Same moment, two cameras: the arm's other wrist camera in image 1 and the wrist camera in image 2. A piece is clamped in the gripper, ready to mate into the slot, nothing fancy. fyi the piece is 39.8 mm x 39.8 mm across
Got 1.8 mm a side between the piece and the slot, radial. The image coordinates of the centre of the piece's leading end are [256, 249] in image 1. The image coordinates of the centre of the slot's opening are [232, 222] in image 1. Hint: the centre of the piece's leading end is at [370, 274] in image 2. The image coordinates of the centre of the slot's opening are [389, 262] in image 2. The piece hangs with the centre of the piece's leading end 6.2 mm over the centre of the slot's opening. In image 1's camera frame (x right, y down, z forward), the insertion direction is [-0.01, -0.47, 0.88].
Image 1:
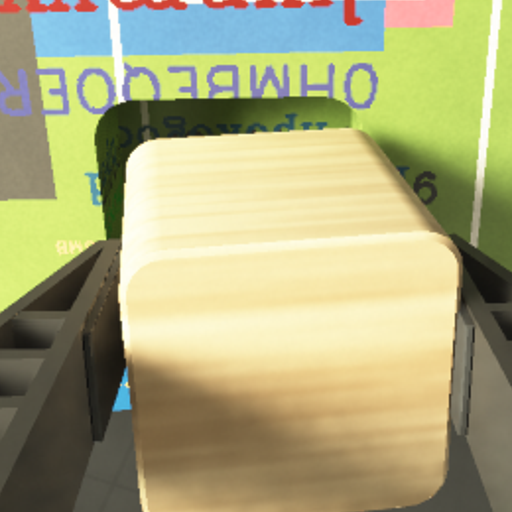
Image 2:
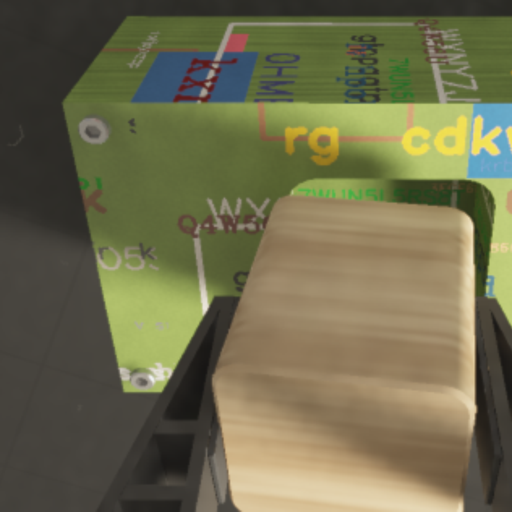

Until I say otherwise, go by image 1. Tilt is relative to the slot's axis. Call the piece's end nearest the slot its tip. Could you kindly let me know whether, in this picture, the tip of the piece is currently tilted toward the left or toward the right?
The tip is tilted toward the left.
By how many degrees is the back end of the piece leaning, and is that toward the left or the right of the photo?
7°, toward the right.
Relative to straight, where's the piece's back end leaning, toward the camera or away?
It's leaning toward the camera.
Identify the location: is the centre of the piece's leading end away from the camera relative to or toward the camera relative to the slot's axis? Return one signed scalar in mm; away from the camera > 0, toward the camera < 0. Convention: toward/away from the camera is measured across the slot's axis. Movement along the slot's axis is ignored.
+1.7
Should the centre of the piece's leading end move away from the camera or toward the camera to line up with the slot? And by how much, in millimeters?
toward, 1.7 mm
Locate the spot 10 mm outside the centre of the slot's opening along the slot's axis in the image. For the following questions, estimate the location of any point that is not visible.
[230, 249]
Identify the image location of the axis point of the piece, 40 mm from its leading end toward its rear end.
[293, 381]
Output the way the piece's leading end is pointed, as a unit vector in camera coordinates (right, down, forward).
[-0.13, -0.41, 0.90]
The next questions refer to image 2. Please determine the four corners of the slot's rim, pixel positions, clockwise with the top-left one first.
[284, 178], [498, 179], [480, 336], [292, 335]
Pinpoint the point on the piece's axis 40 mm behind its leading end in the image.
[343, 446]
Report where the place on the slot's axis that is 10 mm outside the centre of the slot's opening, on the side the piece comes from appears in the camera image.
[390, 294]
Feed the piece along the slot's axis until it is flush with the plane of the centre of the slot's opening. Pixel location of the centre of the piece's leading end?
[370, 255]
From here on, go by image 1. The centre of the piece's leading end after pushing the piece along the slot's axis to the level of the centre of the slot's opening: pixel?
[257, 232]
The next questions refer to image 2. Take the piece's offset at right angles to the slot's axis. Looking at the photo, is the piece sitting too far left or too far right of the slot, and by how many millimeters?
Too far left, 4.0 mm
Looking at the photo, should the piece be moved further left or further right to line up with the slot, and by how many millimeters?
Further right, 4.0 mm
